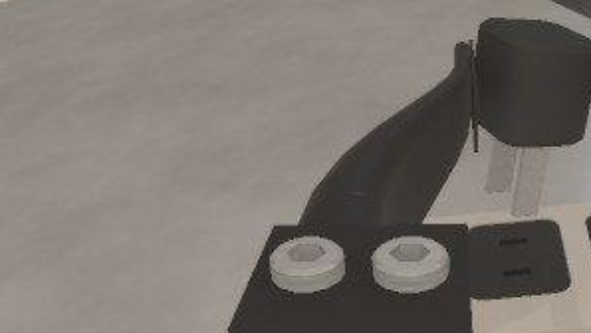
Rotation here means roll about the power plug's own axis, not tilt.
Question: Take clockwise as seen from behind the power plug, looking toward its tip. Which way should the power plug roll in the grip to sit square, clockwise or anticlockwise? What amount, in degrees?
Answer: Clockwise, 25°
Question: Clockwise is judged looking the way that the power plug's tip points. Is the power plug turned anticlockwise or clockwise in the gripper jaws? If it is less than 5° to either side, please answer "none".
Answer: Anticlockwise
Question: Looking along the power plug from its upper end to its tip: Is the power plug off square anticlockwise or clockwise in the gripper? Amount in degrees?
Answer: Anticlockwise, 25°
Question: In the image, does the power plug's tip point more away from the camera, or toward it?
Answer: Away
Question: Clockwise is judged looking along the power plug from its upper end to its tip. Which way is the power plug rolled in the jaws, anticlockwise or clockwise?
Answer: Anticlockwise
